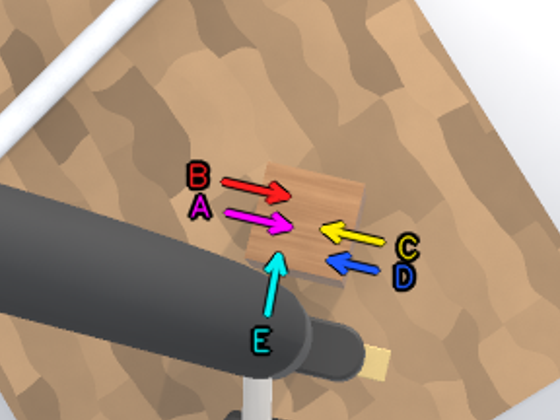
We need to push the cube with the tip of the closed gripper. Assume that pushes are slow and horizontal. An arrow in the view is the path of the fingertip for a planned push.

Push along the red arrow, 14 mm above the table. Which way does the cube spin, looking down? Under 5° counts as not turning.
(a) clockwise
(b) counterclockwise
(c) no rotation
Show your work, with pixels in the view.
The push goes from [224, 181] to [286, 196].
In the view, it goes mostly right.
The center of mass is at [307, 226].
The push's line passes above the center of mass.
Pushing right, above the center of mass, turns it clockwise.
Answer: a
